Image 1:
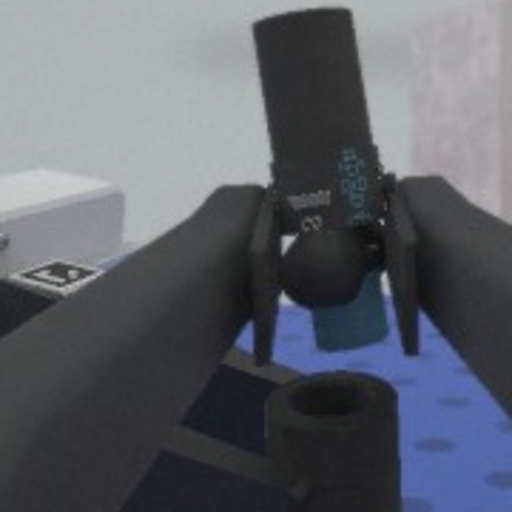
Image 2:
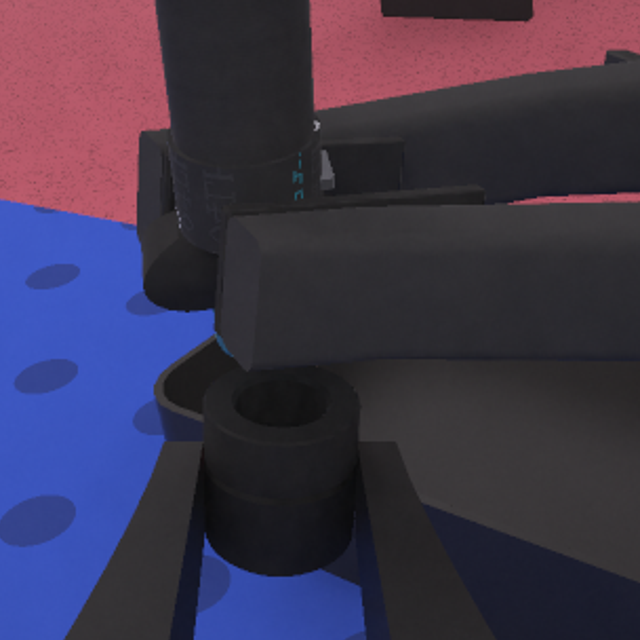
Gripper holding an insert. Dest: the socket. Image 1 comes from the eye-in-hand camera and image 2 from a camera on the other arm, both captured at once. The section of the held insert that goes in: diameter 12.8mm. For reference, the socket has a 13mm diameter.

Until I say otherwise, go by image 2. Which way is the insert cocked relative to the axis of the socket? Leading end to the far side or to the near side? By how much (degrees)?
far side, 10 deg
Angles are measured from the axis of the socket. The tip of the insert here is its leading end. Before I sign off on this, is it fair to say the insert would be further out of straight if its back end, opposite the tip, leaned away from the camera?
No
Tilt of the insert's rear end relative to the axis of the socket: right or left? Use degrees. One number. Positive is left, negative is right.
4
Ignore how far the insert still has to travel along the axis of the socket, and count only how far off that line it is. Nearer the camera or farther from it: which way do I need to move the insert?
Nearer the camera.
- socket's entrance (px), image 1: (331, 396)
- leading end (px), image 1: (353, 341)
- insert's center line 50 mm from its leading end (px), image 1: (307, 52)
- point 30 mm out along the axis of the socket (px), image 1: (324, 220)
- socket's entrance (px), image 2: (281, 399)
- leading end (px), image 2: (261, 334)
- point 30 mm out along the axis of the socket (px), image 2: (286, 202)
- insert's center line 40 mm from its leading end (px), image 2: (238, 71)
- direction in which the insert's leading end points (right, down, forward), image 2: [0.06, 0.78, 0.62]
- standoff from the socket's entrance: 9 mm
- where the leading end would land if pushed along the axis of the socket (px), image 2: (260, 387)
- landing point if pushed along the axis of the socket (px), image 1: (355, 391)
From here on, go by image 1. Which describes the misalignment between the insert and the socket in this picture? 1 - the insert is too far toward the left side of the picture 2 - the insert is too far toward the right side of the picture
2
